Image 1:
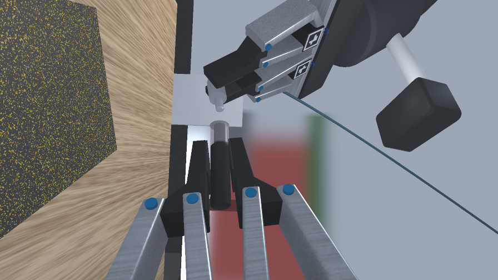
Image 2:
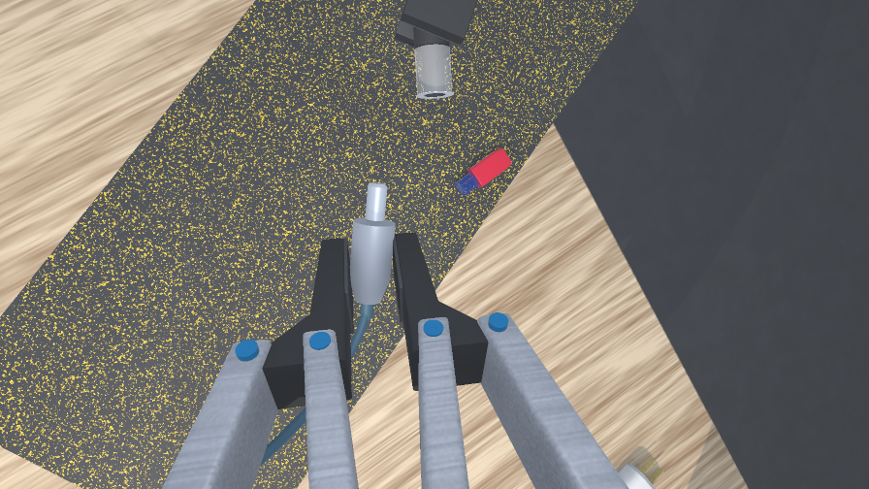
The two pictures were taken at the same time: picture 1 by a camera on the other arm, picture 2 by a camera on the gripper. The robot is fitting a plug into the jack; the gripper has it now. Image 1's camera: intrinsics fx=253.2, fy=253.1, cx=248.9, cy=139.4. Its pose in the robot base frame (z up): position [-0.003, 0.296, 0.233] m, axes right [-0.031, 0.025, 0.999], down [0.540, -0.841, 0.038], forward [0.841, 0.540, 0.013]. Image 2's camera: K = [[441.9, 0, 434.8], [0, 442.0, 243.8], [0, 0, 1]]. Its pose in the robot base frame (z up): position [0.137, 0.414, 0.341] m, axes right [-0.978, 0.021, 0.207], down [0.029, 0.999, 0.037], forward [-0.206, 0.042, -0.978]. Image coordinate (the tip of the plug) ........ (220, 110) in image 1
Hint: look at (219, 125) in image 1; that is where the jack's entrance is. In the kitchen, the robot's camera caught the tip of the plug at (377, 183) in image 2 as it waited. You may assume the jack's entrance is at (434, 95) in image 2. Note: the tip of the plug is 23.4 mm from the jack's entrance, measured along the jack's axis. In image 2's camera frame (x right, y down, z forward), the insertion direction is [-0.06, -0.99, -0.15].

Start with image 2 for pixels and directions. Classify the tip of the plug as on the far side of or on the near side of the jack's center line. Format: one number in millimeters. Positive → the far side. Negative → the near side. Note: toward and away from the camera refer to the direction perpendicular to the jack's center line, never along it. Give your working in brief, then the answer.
Image 2: tip at (377, 183), jack at (434, 95)
Image 1: tip at (220, 110), jack at (219, 125)
Let g be the gap along the axis, d the offset away from image 2's camera, and s the offset to the right in image 2
s ≈ -17.5 mm
In image 2 it looks 22.4 mm out along the axis: 0.98 g + 0.17 d + 0.01 s = 22.4
In image 1 it looks 0.6 mm across the axis (right is positive): -1.0 d + 0.09 s = 0.6
Solving: g = 23.4 mm, d = -2.2 mm
=> -2.2
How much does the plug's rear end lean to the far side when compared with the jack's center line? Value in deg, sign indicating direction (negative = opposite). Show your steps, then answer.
Tip at (377, 183)
30 mm back along its center line: (369, 284)
If it were straight, that would be at (386, 287)
The difference has a component of 2.5 px to the far side
At about 0.85 px/mm, that's 2.5 / 0.85 = 2.9 mm
Its rear end leans asin(2.9 / 30) = 6° that way, so its tip points to the near side
=> +6
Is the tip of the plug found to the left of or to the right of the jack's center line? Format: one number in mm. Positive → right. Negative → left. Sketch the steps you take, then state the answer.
Tip at (377, 183), jack at (434, 95)
Gap along the axis ≈ 23.4 mm
Pushed straight in, it lands at (371, 96)
Its miss has a component of 63.7 px left
Scale that way ≈ 3.64 px/mm
Offset = 63.7 / 3.64 = 17.5 mm
=> -17.5
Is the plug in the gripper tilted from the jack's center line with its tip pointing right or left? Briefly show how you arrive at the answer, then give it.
Tip at (377, 183)
30 mm back along its center line: (369, 284)
If it were straight, that would be at (386, 287)
The difference has a component of 17.5 px left
At about 3.43 px/mm, that's 17.5 / 3.43 = 5.1 mm
Its rear end leans asin(5.1 / 30) = 10° that way, so its tip points right
=> Right
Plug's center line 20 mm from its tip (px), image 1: (216, 90)
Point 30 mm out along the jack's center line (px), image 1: (218, 84)
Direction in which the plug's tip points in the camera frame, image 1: [0.20, 0.77, -0.60]
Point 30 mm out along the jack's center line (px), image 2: (441, 202)
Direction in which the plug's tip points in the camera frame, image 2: [0.12, -0.97, -0.23]
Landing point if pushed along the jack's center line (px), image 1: (220, 141)
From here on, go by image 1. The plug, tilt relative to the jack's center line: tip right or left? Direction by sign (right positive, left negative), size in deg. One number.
+6
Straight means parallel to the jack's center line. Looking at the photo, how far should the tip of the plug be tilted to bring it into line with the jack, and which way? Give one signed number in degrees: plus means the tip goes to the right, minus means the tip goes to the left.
-6°
